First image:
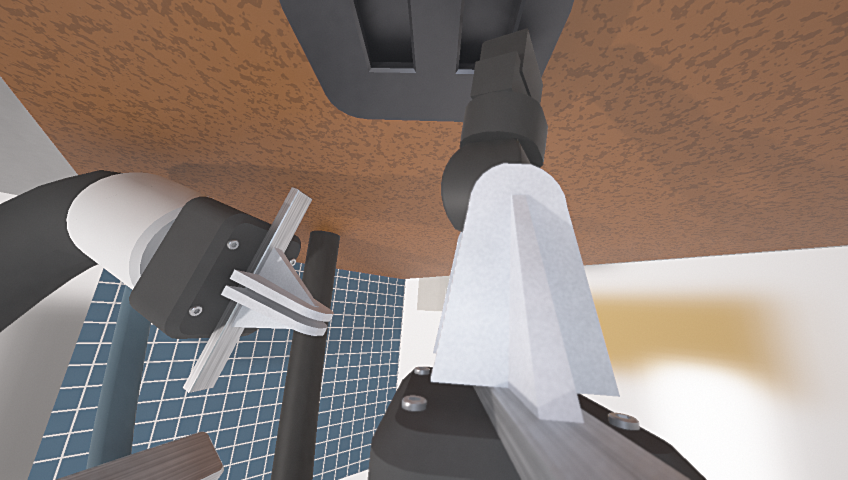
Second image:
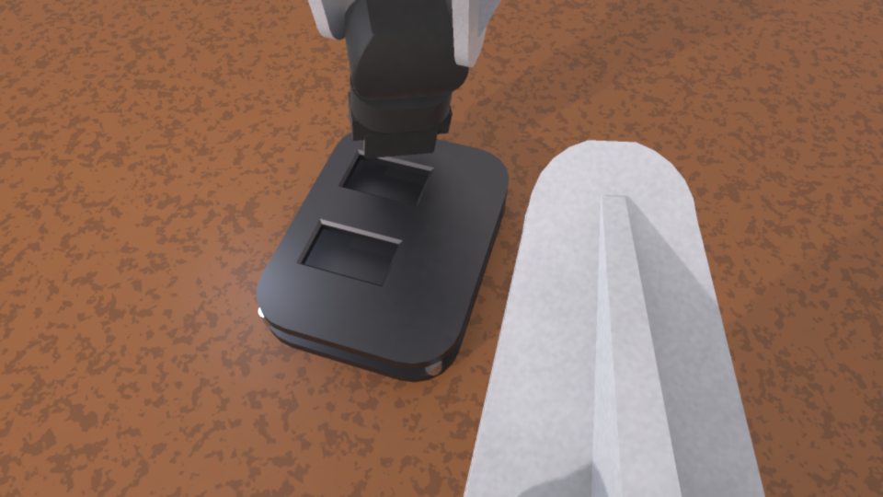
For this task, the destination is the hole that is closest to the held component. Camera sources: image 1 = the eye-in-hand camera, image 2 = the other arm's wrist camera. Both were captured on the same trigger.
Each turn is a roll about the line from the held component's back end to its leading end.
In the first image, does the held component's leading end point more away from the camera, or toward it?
Away
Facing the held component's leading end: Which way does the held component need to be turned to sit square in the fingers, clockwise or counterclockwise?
Counterclockwise
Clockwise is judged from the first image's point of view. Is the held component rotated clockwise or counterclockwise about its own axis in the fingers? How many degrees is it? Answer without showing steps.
28° counterclockwise
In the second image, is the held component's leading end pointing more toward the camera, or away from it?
Away
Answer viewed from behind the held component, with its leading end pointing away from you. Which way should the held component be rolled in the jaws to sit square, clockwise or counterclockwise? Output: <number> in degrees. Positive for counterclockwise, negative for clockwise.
-28
